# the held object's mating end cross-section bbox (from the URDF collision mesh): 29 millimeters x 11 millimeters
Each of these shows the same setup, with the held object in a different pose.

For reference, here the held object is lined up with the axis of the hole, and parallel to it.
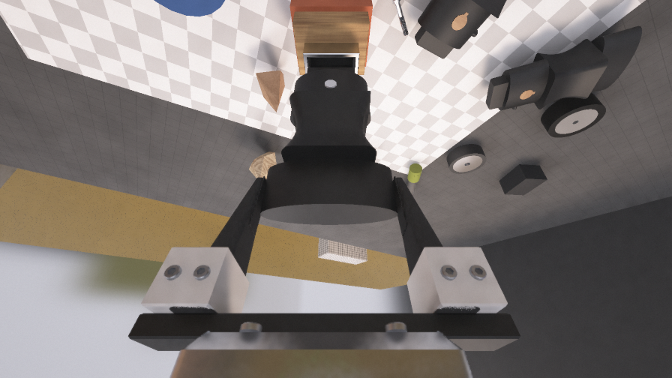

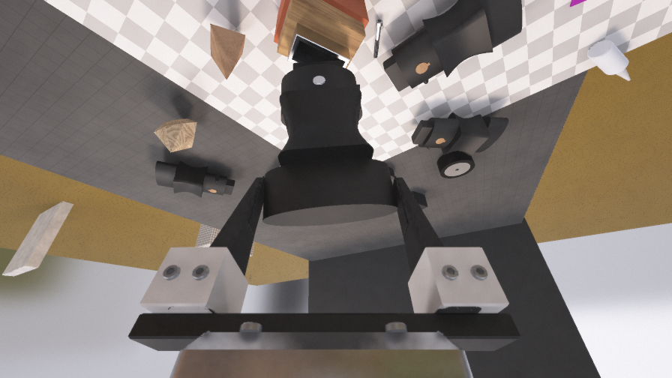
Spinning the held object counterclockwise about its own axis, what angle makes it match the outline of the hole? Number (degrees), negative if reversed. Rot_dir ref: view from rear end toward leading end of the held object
-27

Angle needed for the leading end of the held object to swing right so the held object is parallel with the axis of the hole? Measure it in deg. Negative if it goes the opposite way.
3

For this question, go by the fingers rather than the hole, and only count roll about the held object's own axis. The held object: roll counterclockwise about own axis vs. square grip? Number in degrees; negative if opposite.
0

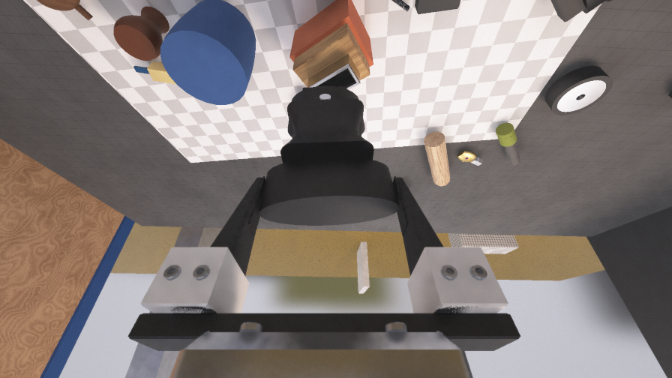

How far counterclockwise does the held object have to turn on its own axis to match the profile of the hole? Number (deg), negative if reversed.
32

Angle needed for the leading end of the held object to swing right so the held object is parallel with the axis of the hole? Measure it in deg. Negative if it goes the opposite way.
3

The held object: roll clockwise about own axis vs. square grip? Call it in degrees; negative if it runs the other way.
0

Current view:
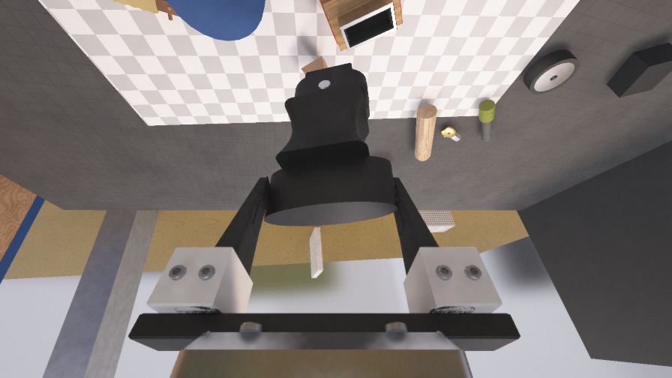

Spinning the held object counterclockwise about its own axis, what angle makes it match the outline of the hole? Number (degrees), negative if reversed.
9

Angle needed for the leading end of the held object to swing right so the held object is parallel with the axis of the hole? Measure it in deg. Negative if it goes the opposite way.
-5

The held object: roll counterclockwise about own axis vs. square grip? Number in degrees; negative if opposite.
13

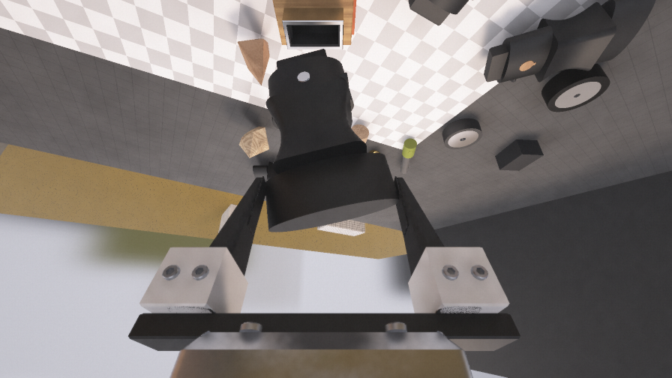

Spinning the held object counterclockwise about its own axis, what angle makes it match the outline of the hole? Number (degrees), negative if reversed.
-8

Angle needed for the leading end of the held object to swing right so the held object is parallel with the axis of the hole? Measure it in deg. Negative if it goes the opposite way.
11

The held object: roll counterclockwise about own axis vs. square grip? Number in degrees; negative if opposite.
8
